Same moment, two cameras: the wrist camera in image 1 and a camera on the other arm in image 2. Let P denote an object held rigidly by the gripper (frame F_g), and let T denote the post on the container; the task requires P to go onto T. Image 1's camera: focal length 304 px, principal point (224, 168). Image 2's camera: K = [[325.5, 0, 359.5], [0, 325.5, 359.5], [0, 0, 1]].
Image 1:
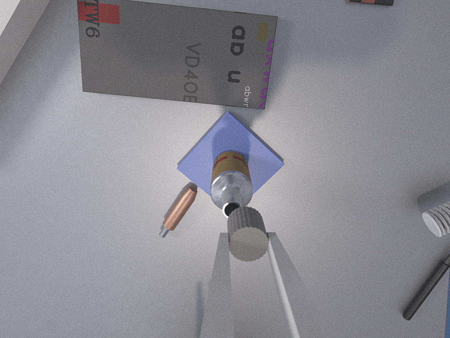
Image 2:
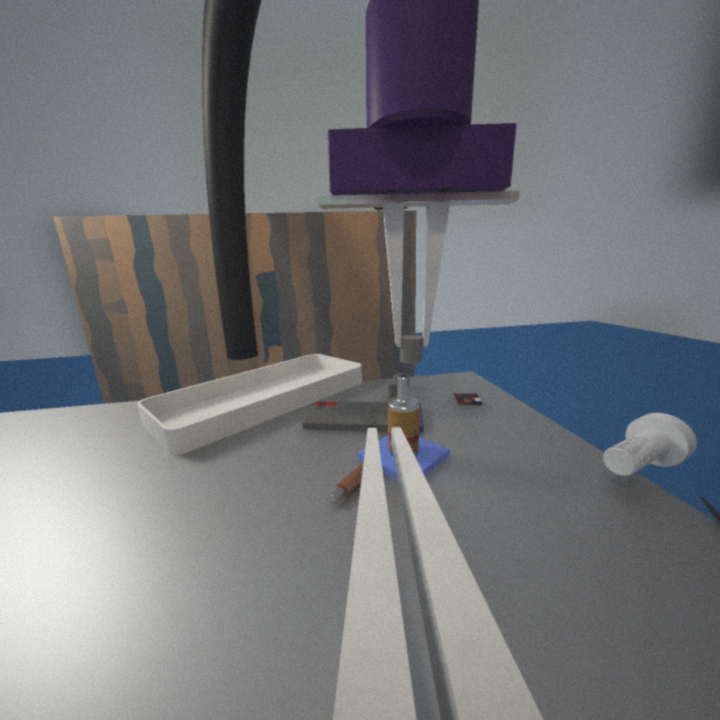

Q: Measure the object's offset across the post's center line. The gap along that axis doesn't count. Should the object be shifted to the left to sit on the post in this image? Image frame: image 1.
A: Yes

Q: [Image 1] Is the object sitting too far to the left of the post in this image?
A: No
